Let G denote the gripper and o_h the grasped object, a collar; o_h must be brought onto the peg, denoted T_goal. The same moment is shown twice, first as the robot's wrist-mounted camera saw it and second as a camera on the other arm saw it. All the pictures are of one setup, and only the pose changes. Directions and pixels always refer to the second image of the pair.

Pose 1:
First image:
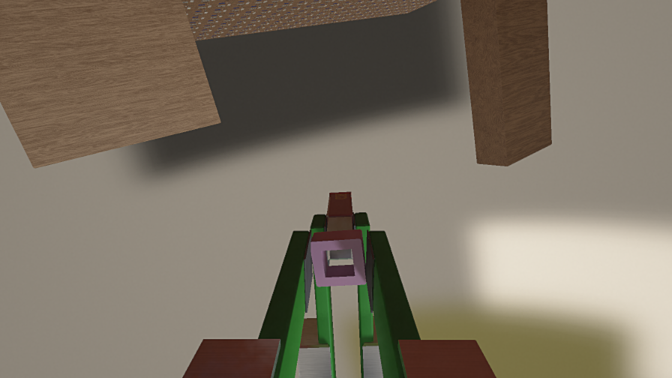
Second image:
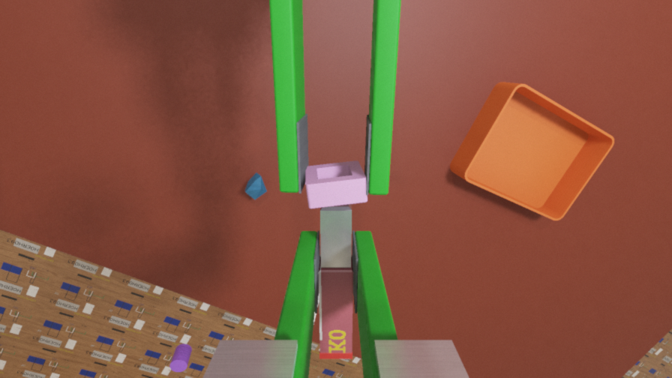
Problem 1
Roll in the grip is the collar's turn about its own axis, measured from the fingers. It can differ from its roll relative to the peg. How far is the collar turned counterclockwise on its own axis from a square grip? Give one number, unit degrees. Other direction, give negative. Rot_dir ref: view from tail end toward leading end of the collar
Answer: +7
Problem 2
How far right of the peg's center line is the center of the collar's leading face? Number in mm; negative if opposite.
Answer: +0.1
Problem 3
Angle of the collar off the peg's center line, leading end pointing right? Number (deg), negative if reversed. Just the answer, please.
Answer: +5
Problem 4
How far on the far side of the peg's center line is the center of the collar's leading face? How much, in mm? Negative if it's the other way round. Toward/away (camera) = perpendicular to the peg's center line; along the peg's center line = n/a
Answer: -0.3

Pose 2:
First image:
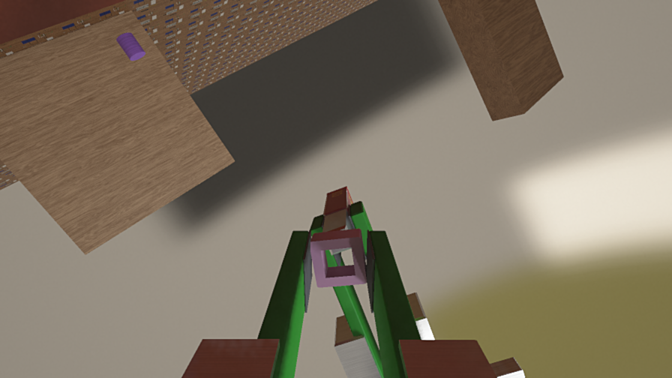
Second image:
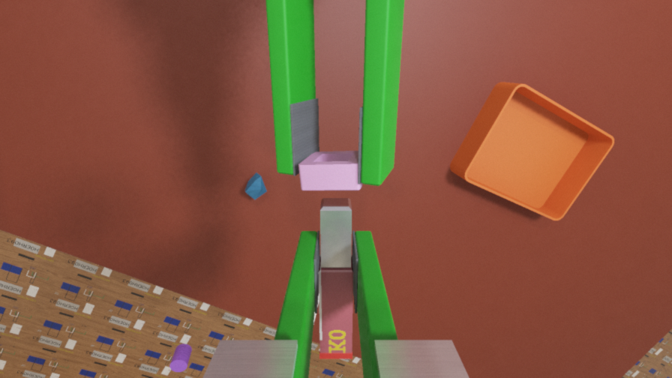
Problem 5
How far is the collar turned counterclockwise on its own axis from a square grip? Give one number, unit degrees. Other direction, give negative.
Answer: +9
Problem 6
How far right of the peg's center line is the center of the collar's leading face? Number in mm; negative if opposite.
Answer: +0.1
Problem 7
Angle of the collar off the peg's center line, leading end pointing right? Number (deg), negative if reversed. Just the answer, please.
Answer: +4
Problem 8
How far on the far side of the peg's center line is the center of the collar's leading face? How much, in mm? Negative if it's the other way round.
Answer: -1.8

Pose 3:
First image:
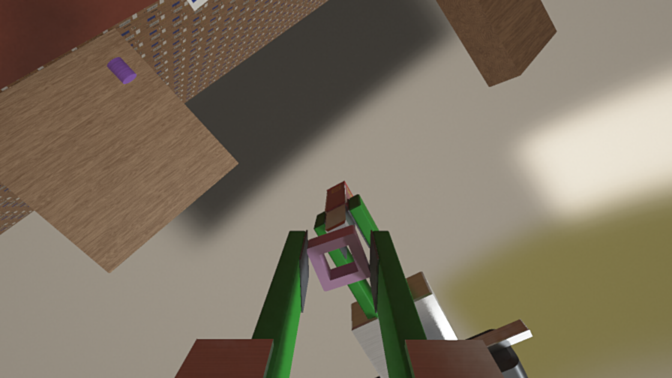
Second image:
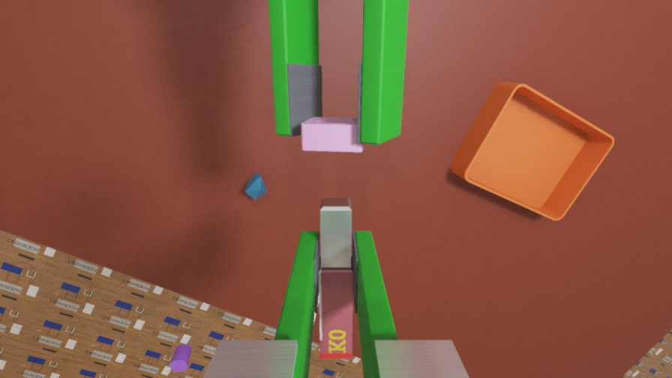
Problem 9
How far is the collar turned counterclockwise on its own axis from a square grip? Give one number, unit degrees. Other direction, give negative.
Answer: +20
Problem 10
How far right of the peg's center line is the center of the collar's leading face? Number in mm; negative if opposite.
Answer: -0.1
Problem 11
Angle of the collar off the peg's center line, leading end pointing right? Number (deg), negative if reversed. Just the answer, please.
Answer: 0
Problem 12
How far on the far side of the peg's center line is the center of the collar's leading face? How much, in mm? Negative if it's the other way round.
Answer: +1.8

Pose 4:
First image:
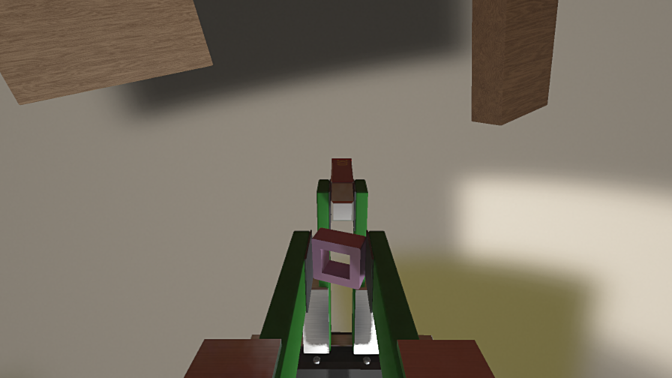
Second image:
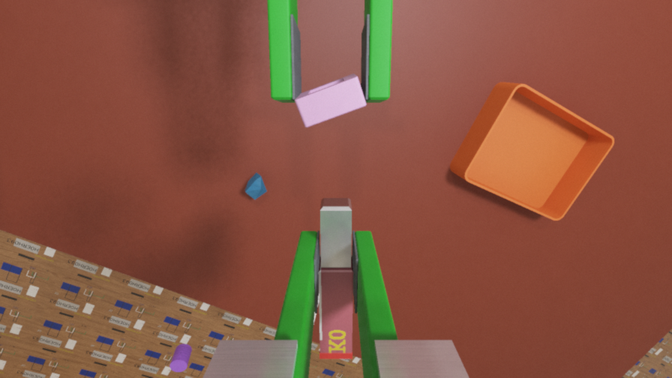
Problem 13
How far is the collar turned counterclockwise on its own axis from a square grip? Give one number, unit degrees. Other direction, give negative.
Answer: +1
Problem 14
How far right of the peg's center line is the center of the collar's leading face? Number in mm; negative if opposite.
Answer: -0.2
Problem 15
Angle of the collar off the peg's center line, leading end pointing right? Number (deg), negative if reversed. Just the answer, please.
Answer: +20
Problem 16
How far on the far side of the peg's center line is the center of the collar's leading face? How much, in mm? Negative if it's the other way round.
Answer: -1.6

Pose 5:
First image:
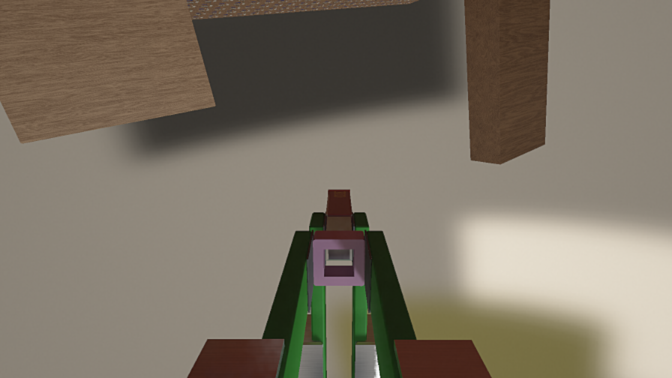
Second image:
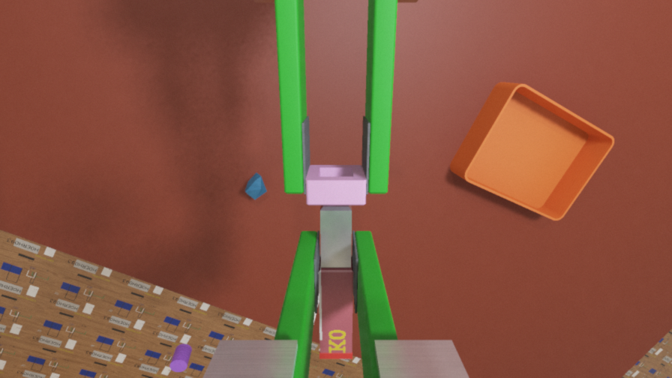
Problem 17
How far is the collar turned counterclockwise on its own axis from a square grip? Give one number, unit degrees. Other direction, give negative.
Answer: 0
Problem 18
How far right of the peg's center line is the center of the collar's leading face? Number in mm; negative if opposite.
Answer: 0.0
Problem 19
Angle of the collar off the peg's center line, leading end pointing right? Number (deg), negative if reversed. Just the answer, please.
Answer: 0
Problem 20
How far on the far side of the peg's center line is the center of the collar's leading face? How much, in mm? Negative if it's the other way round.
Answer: 0.0

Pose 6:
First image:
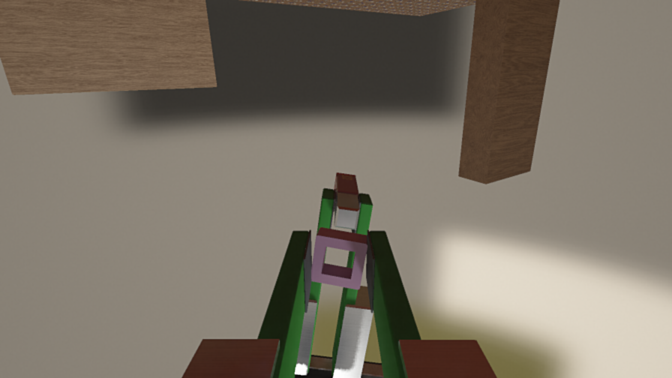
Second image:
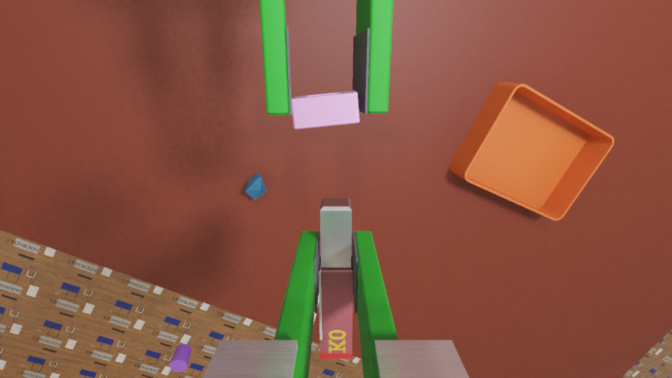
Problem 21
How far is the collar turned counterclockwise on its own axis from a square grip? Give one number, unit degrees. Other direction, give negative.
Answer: -8
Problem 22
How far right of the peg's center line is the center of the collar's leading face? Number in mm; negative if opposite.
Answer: -2.9
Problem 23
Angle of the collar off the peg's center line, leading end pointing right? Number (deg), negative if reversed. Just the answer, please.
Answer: +6
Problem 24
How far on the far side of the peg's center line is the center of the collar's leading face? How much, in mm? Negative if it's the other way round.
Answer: -3.9
